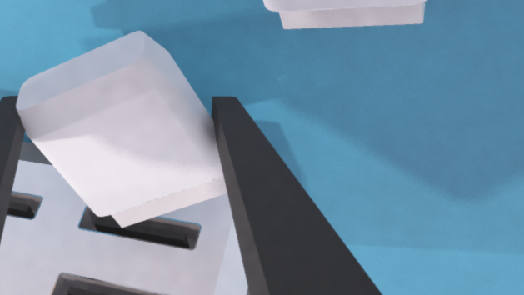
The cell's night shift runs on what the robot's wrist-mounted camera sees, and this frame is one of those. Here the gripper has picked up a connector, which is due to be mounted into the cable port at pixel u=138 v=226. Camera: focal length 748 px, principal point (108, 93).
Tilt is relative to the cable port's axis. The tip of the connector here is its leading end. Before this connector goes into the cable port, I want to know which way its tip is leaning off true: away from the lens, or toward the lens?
Toward the lens

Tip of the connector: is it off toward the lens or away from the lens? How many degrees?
Toward the lens, 13°

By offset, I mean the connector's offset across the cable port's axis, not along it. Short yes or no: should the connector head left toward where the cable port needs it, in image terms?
Yes

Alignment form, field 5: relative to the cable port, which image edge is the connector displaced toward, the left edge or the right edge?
Right edge

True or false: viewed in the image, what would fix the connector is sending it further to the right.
False

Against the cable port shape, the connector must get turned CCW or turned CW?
CW

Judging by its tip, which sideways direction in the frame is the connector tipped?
Right
